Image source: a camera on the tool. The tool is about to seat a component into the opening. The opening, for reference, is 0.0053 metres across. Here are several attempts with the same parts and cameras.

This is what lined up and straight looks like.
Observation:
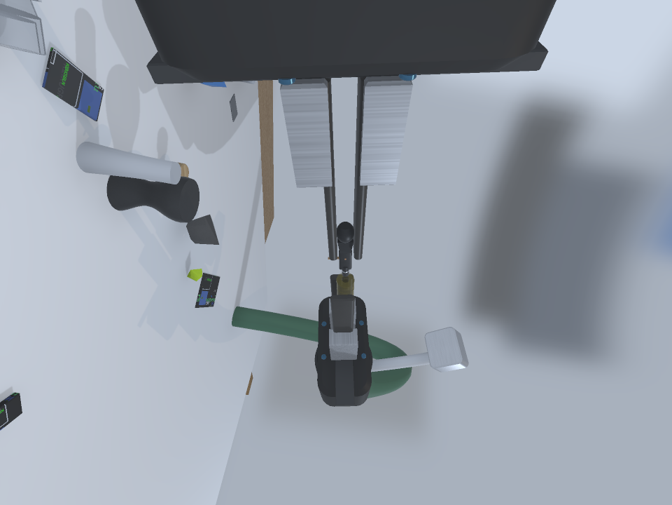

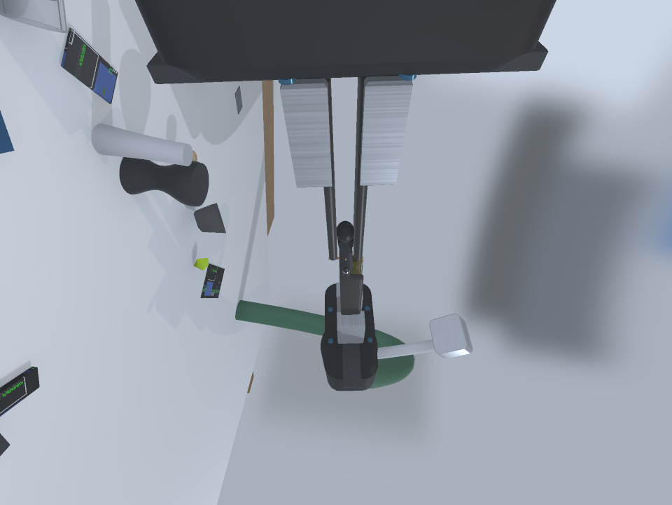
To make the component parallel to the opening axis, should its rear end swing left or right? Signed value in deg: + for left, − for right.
-1
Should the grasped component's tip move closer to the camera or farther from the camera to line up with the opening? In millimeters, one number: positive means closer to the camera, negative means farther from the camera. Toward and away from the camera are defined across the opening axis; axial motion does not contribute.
-15
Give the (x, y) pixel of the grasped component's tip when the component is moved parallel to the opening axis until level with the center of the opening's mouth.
[346, 276]

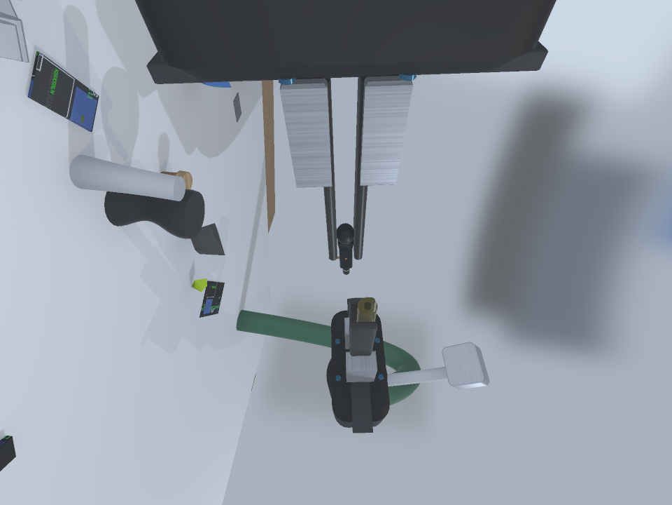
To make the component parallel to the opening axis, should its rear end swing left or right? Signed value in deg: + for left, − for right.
0
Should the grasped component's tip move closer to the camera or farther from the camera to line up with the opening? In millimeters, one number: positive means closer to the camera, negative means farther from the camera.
24
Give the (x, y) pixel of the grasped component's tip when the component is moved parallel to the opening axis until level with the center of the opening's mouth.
[346, 272]

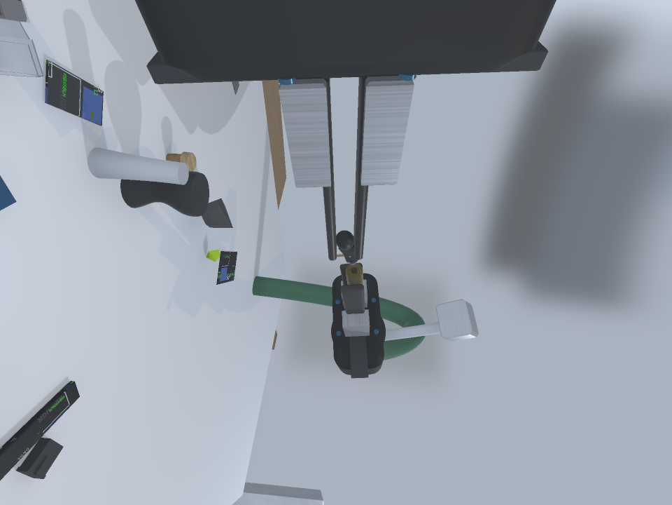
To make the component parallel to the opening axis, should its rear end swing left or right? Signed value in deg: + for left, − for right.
-4
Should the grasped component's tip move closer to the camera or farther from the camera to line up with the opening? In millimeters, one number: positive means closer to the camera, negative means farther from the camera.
0
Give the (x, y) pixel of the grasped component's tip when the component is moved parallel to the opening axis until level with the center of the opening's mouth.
[354, 270]

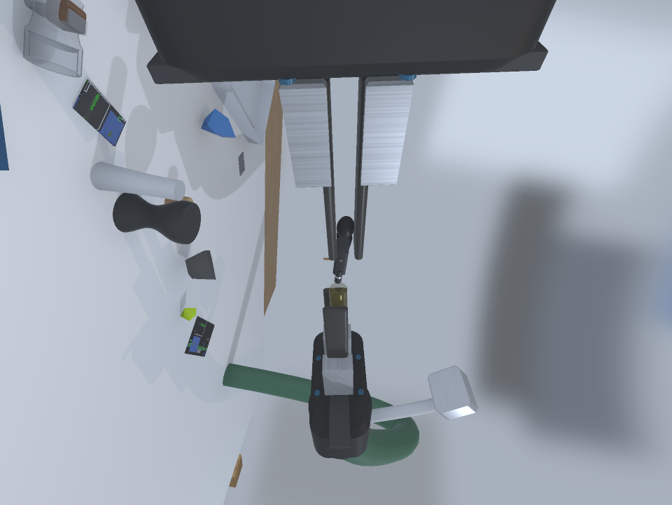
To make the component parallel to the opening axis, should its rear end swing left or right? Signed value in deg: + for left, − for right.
7
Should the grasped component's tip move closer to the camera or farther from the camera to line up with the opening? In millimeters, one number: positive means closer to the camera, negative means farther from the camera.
-2
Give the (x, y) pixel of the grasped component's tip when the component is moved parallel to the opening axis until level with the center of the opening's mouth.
[338, 290]

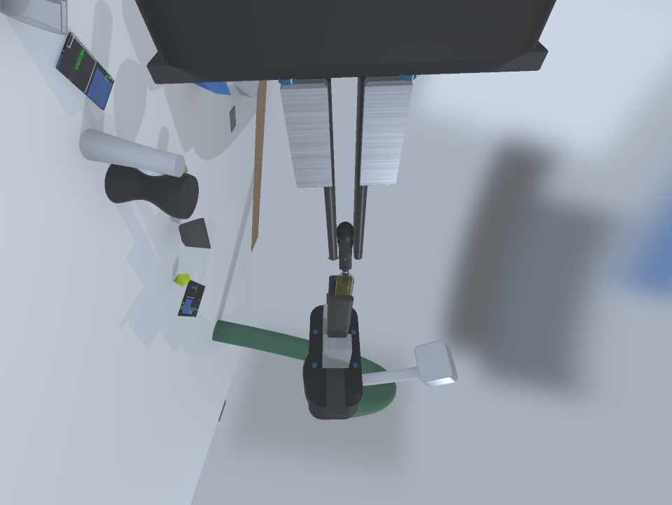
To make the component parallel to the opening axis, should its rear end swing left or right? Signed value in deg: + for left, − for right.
-4
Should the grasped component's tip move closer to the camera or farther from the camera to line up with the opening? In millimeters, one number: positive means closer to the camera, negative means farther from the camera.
-1
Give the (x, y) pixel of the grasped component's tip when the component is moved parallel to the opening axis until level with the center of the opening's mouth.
[344, 280]

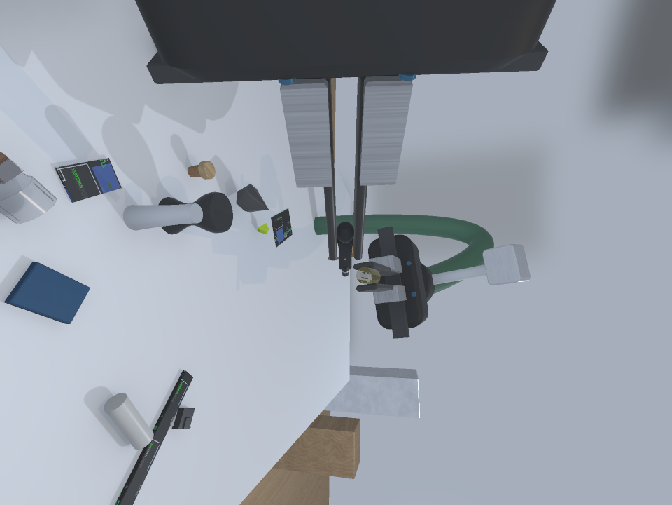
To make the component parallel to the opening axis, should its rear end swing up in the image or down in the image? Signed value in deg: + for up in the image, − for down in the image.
-32
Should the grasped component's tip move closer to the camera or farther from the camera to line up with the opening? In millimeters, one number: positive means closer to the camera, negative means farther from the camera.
5
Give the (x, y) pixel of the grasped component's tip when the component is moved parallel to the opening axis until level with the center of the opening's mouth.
[357, 275]

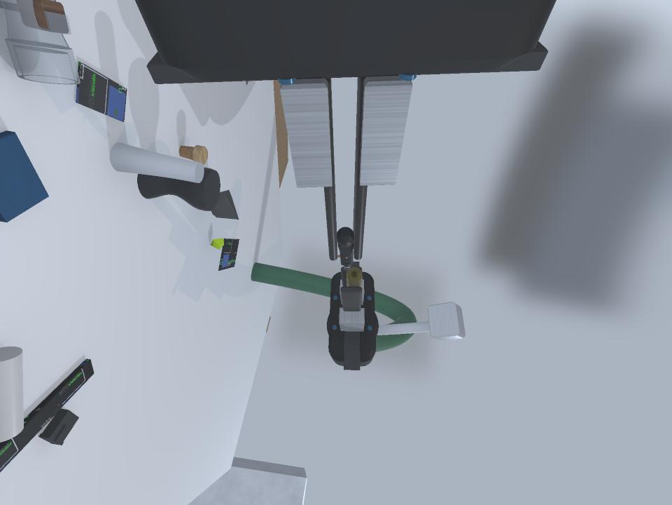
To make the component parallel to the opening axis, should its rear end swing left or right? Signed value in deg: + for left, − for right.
0
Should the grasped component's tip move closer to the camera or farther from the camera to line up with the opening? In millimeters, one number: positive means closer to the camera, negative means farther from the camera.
-6
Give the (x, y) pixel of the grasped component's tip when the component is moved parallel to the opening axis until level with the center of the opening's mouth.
[348, 281]
